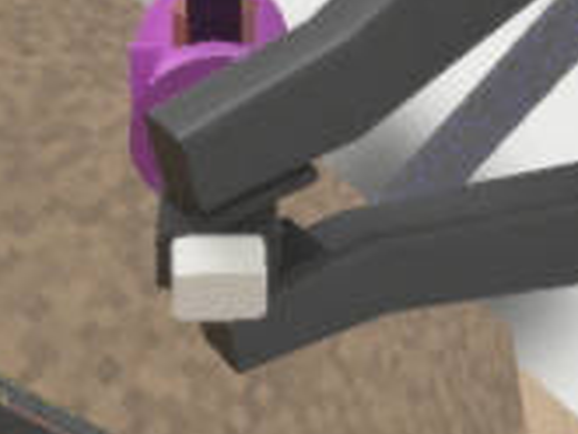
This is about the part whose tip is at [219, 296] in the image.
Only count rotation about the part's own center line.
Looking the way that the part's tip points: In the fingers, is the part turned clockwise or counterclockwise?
Counterclockwise

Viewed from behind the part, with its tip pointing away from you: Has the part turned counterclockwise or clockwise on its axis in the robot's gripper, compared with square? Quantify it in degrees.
12.6° counterclockwise
